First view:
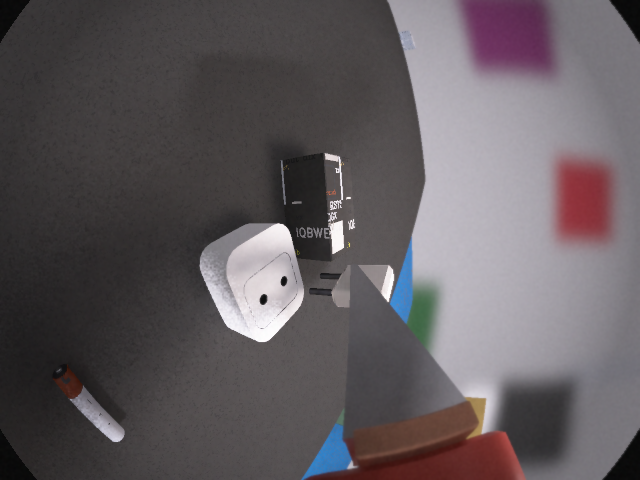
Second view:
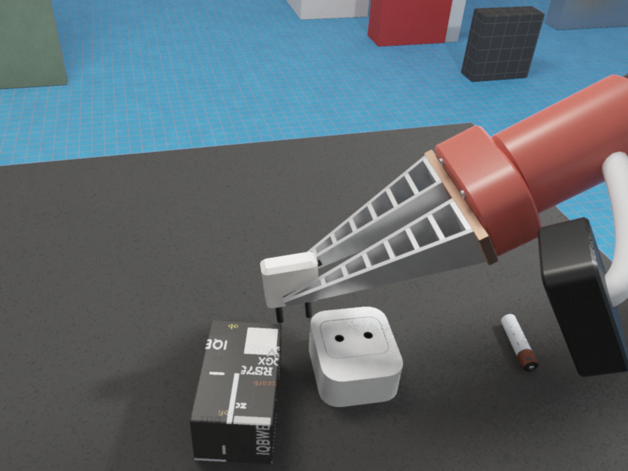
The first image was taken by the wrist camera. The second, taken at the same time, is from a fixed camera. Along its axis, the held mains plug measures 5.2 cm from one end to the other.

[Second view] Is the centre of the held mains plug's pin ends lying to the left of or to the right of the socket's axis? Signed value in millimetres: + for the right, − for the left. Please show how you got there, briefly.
Tip at x=294, y=318, socket at x=353, y=336
Gap along the axis ≈ 3.0 mm
Pushed straight in, it lands at x=294, y=322
Its miss has a component of 60.2 px to the left
Scale that way ≈ 1.55 px/mm
Offset = 60.2 / 1.55 = 38.8 mm
Final answer: -38.8

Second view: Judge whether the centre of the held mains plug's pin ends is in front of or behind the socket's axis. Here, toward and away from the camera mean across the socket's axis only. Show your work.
The second view: tip at x=294, y=318, socket at x=353, y=336
The first view: tip at x=315, y=283, socket at x=274, y=289
Let g be the gap along the axis, d the offset away from the second view's camera, and s the offset to the right in the second view
s ≈ -39.0 mm
In the second view it looks 5.9 mm out along the axis: 0.68 g + 0.73 d + 0.05 s = 5.9
In the first view it looks -10.9 mm across the axis (down is positive): 0.89 d + 0.46 s = -10.9
Solving: g = 3.1 mm, d = 7.9 mm
Final answer: behind

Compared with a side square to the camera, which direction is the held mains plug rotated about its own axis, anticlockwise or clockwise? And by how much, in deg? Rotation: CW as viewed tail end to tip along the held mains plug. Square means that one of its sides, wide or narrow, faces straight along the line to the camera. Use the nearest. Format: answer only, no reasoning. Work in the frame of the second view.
anticlockwise, 5 deg

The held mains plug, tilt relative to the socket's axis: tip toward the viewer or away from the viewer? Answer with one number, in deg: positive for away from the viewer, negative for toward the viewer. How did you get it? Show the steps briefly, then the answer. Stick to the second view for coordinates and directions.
Tip at x=294, y=318
50 mm back along its center line: x=288, y=262
If it were straight, that would be at x=297, y=260
The difference has a component of 2.6 px toward the viewer
At about 1.09 px/mm, that's 2.6 / 1.09 = 2.4 mm
Its tail end leans asin(2.4 / 50) = 3° that way, so its tip points away from the viewer
Final answer: 3

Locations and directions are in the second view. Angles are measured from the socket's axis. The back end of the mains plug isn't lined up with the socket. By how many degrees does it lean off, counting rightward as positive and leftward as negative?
-6°
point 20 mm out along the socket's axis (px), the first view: x=303, y=296
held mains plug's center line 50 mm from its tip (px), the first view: x=387, y=286
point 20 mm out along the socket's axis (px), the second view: x=356, y=314
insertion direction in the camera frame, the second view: [-0.05, 0.79, 0.62]
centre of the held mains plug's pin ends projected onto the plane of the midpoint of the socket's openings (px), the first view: x=312, y=282

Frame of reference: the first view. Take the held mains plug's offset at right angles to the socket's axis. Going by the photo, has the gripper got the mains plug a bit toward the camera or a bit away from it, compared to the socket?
A bit away from the camera, 38.7 mm.
